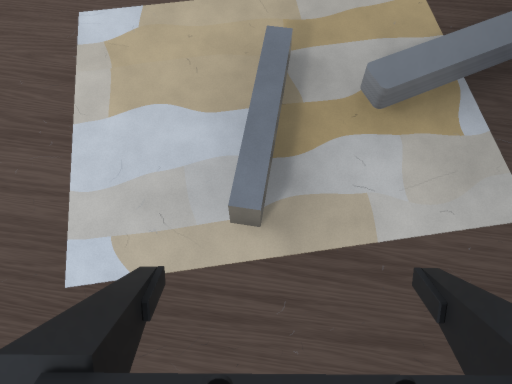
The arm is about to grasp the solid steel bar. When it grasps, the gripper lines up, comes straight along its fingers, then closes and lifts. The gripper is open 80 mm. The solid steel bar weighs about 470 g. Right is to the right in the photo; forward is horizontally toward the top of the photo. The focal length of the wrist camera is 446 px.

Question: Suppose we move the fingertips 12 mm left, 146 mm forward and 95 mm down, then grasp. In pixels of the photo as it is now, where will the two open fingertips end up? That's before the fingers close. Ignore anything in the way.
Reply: [193, 106] and [314, 106]

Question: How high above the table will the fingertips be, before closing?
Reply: 9 mm

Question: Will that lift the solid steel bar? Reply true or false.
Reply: true
